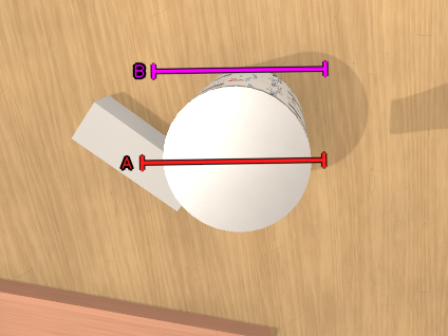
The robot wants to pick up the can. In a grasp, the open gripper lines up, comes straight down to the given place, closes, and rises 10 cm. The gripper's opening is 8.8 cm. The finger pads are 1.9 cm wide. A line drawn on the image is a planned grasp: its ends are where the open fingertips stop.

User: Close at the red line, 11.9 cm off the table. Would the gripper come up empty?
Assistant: Yes.
